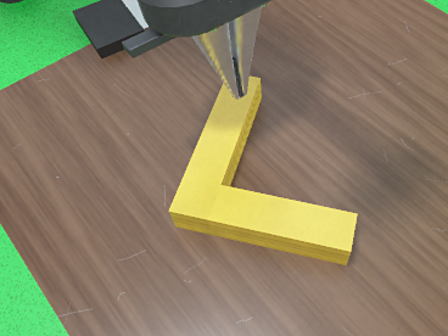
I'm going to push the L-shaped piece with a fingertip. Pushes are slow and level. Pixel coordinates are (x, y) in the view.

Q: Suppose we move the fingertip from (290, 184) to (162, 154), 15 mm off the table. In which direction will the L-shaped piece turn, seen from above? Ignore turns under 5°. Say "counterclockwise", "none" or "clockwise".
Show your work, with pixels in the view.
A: In the view, it goes mostly left.
The center of mass is at (245, 177).
The push's line passes through the center of mass.
Pushing left, through the center of mass, slides it with almost no turn.
Answer: none
